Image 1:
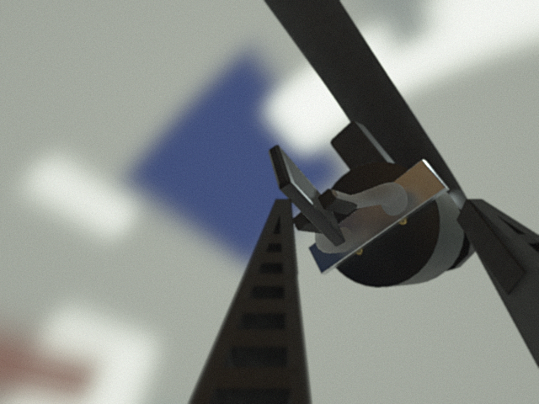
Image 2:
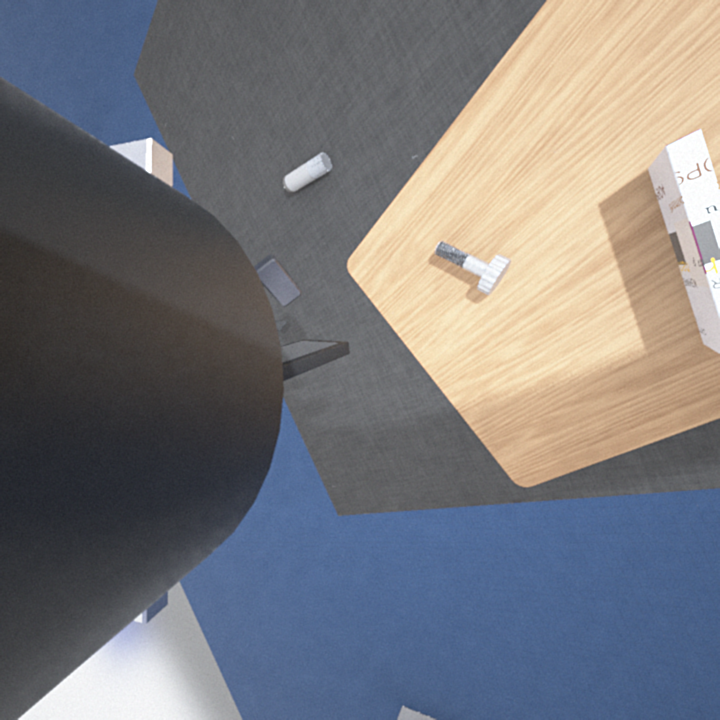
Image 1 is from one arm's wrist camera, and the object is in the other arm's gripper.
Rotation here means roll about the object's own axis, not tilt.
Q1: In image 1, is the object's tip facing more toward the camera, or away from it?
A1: Toward
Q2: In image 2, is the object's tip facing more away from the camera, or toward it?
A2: Away
